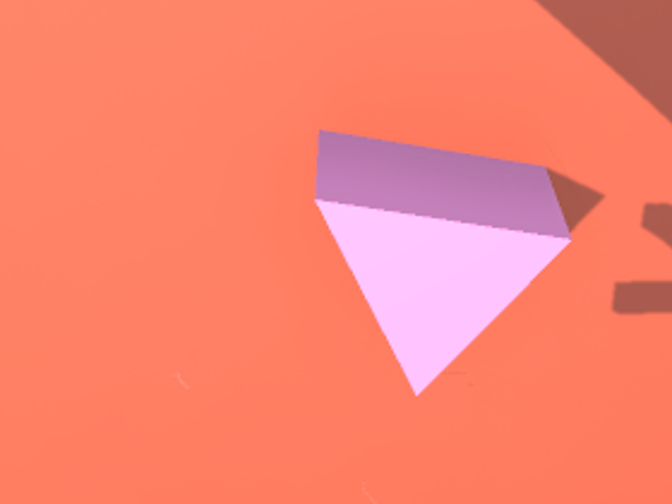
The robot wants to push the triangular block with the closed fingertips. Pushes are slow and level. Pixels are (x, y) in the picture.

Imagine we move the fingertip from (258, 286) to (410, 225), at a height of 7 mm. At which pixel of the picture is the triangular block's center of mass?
(429, 242)

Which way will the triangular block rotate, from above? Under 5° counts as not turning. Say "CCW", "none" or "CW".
none
